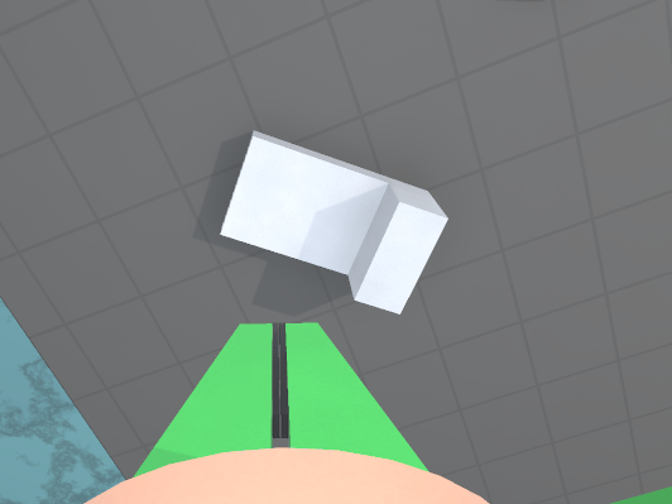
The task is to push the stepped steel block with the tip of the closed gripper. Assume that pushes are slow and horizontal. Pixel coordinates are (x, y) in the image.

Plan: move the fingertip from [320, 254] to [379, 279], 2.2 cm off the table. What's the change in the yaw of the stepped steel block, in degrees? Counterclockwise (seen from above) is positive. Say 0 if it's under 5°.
23
